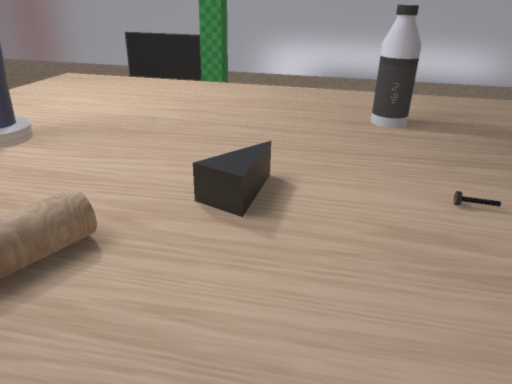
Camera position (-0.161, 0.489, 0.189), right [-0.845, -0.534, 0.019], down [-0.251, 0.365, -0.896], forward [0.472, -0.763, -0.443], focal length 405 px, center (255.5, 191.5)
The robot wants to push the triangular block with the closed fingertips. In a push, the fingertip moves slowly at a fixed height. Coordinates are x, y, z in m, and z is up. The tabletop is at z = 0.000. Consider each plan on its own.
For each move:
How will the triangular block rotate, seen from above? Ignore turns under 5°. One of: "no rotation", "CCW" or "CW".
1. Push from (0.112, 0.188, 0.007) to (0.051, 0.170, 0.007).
CW
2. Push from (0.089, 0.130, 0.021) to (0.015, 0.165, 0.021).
CW
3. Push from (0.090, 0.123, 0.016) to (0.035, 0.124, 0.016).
CW
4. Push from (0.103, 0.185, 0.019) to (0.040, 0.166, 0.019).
CW
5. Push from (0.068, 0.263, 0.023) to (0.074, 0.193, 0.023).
CW
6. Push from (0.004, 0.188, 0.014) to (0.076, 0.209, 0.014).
CW
